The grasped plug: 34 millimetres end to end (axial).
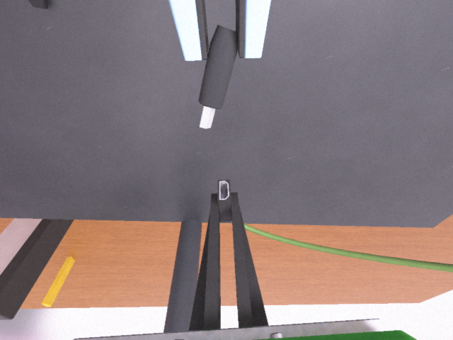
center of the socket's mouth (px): x=224, y=189
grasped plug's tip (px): x=205, y=122
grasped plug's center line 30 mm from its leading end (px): x=224, y=42
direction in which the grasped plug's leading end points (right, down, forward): [-0.29, 0.79, 0.54]
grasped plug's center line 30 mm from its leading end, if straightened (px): x=195, y=39
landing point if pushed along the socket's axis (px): x=215, y=200
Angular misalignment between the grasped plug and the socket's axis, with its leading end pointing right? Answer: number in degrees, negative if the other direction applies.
-19
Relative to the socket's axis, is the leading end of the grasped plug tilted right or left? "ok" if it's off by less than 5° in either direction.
left
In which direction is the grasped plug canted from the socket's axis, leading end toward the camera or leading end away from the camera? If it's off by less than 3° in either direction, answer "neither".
toward
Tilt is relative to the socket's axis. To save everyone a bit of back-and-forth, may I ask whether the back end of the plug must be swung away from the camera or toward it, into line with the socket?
Toward
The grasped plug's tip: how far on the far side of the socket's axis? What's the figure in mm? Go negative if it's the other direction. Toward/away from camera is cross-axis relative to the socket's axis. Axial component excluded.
-7.8
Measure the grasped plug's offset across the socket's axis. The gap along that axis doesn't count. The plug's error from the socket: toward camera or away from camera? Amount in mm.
Toward camera, 7.8 mm.
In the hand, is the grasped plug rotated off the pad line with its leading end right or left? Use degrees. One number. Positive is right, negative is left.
-18
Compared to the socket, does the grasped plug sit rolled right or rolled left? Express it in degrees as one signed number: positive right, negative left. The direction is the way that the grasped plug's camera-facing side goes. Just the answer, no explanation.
0
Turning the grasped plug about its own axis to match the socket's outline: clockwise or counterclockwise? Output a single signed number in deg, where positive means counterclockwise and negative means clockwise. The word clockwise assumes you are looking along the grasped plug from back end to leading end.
0
